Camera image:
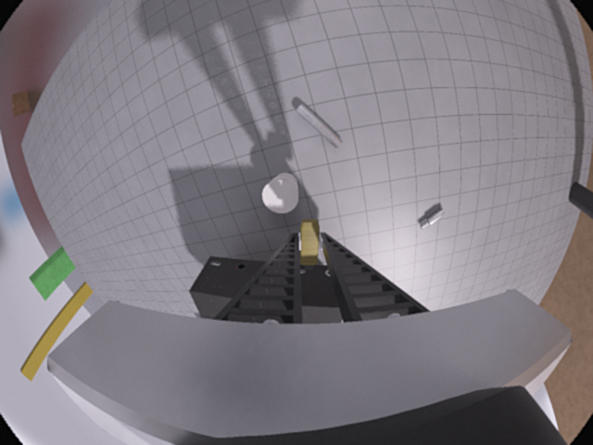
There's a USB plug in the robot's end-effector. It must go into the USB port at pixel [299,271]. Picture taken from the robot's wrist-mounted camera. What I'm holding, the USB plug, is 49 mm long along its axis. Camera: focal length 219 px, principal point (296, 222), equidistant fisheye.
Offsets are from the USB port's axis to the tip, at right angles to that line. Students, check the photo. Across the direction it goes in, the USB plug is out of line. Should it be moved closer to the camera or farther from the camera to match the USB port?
Farther
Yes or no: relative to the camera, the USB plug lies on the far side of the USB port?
No
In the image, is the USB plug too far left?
No
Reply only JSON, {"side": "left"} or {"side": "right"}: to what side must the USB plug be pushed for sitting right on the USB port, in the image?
{"side": "left"}
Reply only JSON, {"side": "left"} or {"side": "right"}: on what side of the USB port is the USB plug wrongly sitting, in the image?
{"side": "right"}
